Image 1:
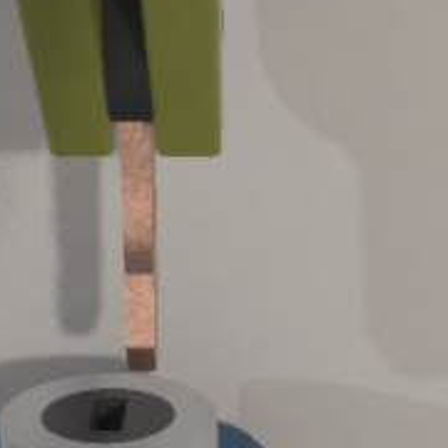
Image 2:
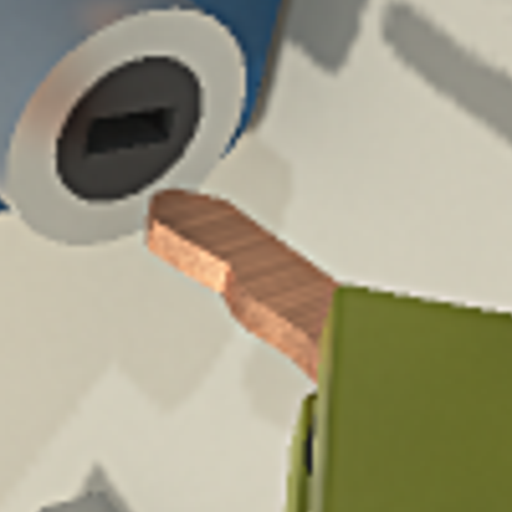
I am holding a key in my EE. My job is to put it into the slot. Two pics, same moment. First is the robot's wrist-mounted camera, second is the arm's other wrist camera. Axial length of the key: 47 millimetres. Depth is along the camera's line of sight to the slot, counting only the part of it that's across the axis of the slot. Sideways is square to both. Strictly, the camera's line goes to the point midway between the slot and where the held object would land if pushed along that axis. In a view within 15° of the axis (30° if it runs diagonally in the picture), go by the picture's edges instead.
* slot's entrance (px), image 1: (108, 415)
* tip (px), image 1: (143, 367)
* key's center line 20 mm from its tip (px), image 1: (138, 159)
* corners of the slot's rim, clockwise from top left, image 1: (95, 398), (128, 399), (121, 432), (87, 431)
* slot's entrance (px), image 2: (130, 130)
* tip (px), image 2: (159, 204)
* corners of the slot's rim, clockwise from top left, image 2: (90, 119), (176, 104), (168, 140), (82, 155)
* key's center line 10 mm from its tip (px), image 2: (249, 273)
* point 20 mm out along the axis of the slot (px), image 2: (294, 271)
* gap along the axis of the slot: 5.2 mm
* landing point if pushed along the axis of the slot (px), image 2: (120, 169)
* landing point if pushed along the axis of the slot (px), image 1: (144, 415)
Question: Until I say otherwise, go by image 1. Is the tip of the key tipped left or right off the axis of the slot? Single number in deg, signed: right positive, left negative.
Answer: -1
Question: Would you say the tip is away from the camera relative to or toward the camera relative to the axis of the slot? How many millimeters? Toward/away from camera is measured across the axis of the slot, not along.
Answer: toward, 0.4 mm
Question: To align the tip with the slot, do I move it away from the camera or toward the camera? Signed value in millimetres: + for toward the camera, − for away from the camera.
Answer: -0.4
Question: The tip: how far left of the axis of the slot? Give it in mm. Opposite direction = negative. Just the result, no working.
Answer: -3.6
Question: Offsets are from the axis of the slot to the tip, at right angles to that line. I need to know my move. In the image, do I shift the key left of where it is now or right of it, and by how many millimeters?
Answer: Left of it, 3.6 mm
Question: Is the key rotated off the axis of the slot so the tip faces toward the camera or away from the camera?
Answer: toward
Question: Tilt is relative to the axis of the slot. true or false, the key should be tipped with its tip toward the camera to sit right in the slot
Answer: false
